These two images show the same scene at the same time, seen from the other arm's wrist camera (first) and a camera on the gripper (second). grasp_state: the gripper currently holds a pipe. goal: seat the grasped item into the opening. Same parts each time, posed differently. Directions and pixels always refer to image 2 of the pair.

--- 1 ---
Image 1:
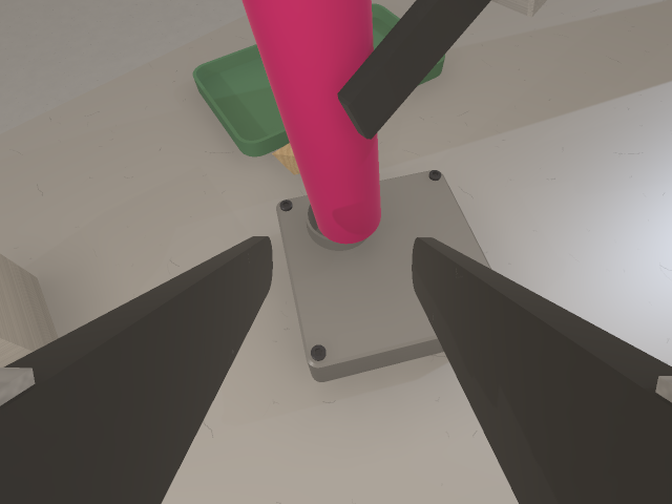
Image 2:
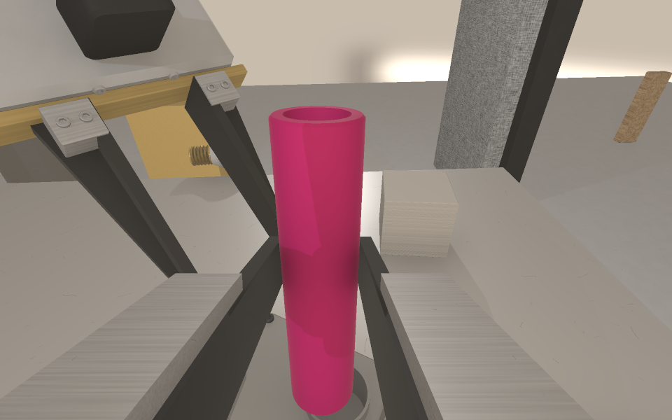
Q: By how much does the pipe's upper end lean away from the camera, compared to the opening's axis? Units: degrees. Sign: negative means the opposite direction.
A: 7
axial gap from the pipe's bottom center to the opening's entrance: 5.7 mm

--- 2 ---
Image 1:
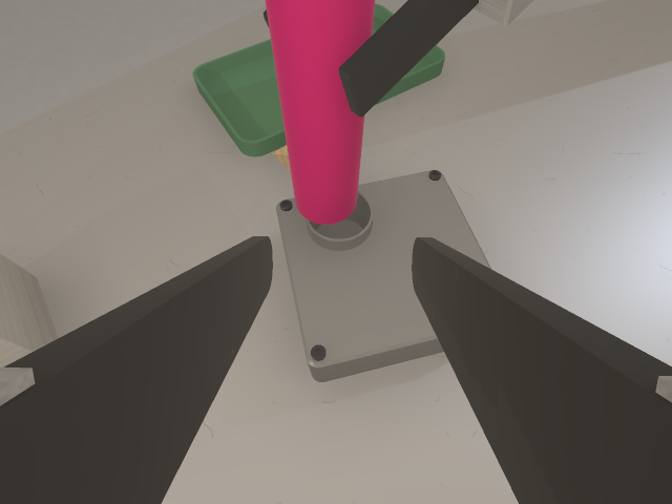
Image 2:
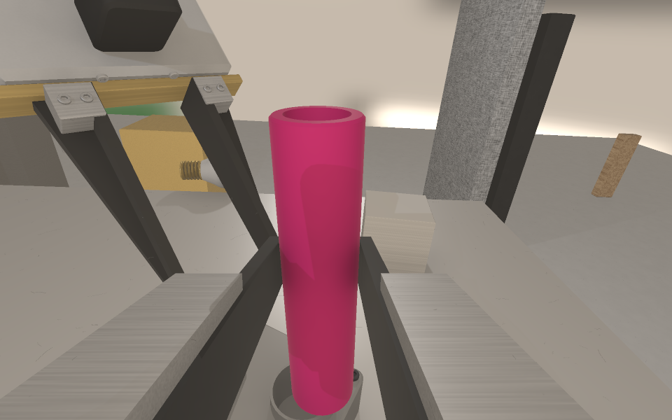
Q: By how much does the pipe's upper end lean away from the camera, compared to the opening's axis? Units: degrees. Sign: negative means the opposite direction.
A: 1
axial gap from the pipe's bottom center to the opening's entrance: 2.8 mm

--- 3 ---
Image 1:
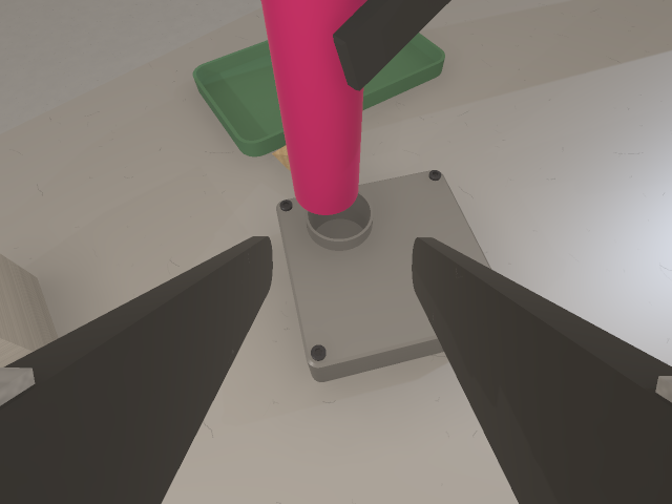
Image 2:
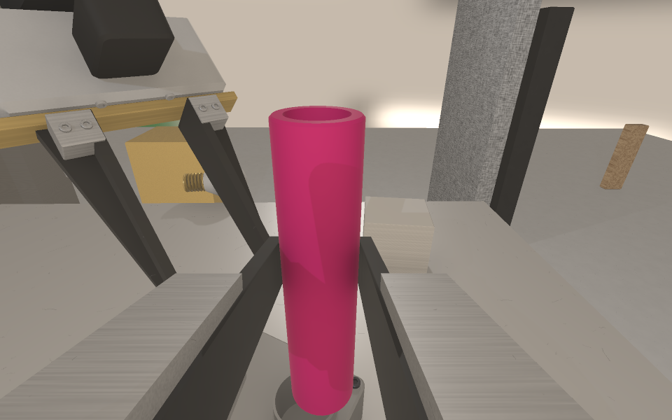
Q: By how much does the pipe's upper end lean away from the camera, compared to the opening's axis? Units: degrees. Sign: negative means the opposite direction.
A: 0
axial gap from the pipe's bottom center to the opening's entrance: 9.8 mm

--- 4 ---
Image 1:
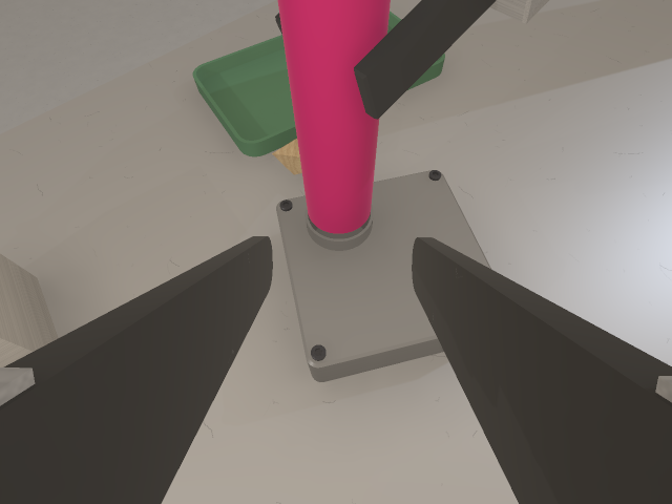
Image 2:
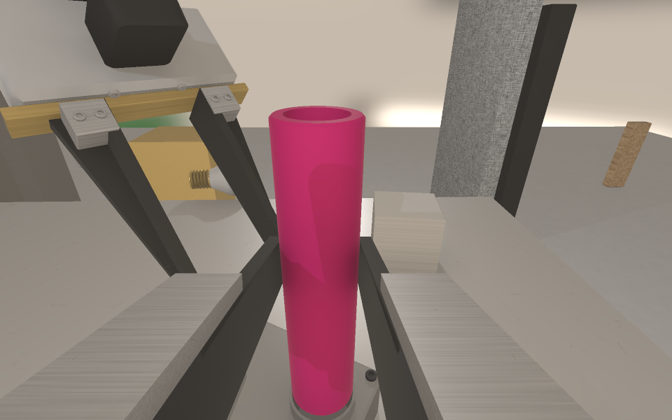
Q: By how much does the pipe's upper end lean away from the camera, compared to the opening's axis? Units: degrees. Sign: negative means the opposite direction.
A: 0
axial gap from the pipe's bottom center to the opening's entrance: 4.2 mm

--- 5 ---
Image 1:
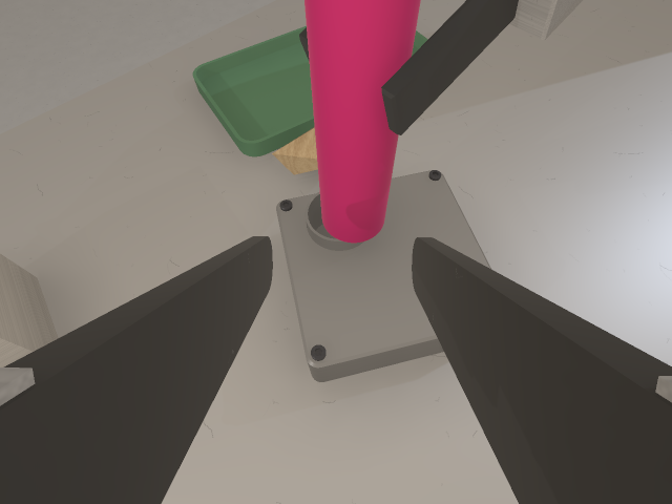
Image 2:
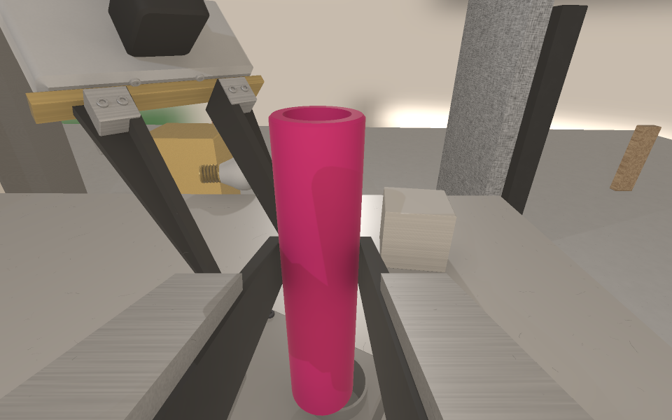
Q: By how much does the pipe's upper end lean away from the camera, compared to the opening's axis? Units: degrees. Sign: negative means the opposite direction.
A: 0
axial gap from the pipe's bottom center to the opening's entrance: 0.3 mm
